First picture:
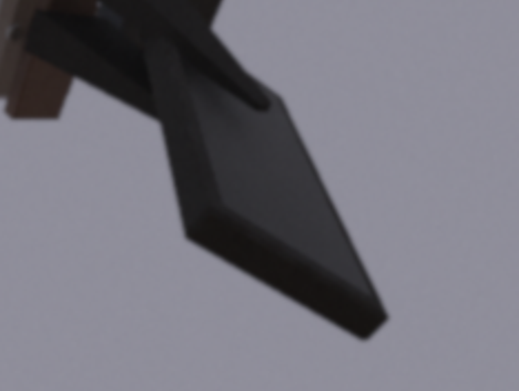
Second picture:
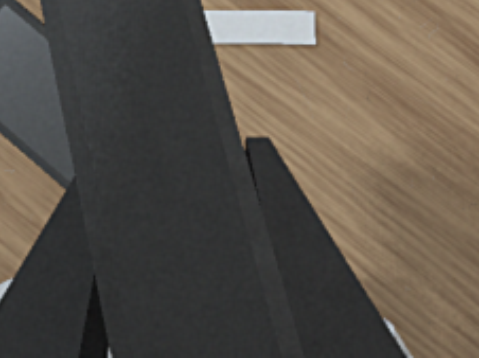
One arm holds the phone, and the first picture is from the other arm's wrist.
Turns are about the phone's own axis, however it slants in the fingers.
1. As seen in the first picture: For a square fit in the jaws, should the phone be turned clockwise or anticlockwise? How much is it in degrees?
15 degrees anticlockwise
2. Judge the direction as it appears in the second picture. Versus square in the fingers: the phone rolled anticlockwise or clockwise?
Anticlockwise
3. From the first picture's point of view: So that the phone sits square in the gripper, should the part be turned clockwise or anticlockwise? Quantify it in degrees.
15 degrees anticlockwise
